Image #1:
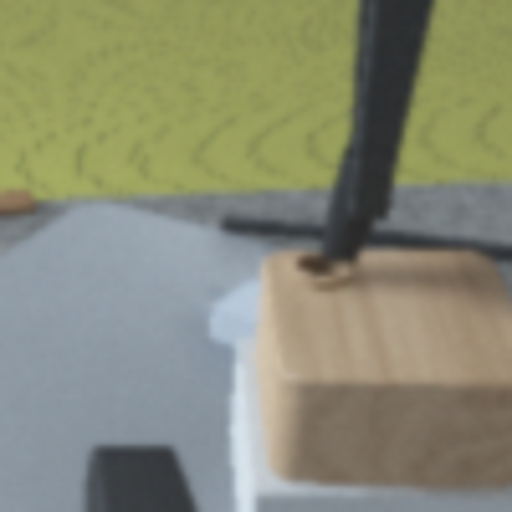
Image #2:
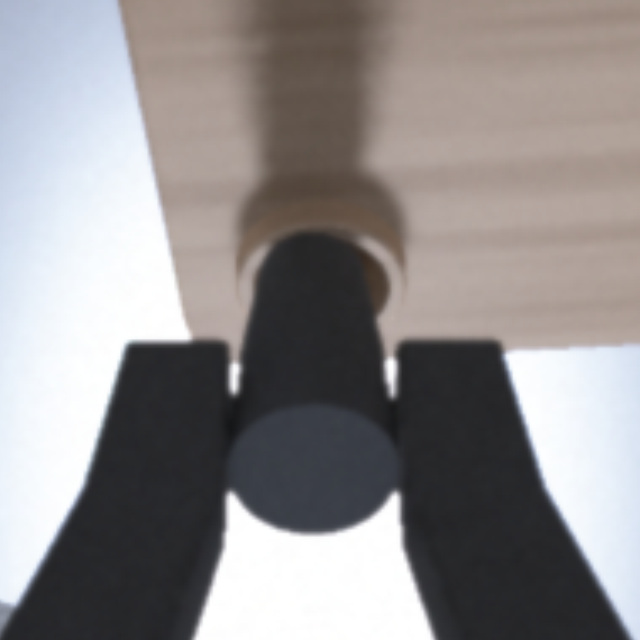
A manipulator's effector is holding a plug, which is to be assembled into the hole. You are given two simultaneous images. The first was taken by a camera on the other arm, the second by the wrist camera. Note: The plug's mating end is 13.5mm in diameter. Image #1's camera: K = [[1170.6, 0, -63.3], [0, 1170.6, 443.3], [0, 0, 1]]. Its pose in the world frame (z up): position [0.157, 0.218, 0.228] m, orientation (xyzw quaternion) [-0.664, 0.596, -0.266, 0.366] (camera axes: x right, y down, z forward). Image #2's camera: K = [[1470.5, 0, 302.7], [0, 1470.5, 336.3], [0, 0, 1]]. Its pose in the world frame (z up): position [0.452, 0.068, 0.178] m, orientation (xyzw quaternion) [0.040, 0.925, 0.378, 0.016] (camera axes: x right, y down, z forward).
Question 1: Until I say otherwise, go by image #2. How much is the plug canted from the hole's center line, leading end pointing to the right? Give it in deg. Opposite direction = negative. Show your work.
Leading end at (311, 276)
20 mm back along its center line: (312, 402)
If it were straight, that would be at (312, 428)
The difference has a component of 0.6 px to the right
At about 11.38 px/mm, that's 0.6 / 11.38 = 0.1 mm
Its back end leans asin(0.1 / 20) = 0° that way
=> 0

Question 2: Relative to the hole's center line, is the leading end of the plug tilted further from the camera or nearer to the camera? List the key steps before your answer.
If it were straight, the plug would be seen about 42° from end-on
It's seen about 33° from end-on
Its back end leans 42 - 33 = 9° nearer to the camera, so its leading end points further from the camera
=> Further

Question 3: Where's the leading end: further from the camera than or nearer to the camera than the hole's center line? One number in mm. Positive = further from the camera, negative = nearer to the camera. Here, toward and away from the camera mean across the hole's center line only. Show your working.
Image #2: leading end at (311, 276), hole at (321, 289)
Image #1: leading end at (339, 254), hole at (322, 264)
Let g be the gap along the axis, d the offset away from image #2's camera, and s the offset to the right in image #2
s ≈ -0.9 mm
In image #2 it looks -1.3 mm out along the axis: 0.68 g + 0.74 d = -1.3
In image #1 it looks 2.9 mm out along the axis: 0.89 g - 0.04 d - 0.46 s = 2.9
Solving: g = 2.6 mm, d = -4.2 mm
=> -4.2
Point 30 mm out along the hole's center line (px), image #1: (335, 161)
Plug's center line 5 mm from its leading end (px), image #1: (344, 238)
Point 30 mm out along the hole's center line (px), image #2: (324, 523)
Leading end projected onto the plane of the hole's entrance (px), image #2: (311, 259)
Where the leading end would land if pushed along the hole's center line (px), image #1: (338, 263)
